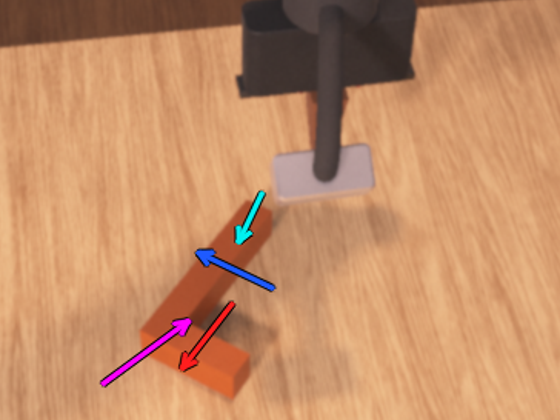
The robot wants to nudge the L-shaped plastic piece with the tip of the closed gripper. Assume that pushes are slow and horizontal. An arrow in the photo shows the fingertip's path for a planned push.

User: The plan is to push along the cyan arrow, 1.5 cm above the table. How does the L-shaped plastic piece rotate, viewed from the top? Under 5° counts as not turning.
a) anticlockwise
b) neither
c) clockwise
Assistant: b
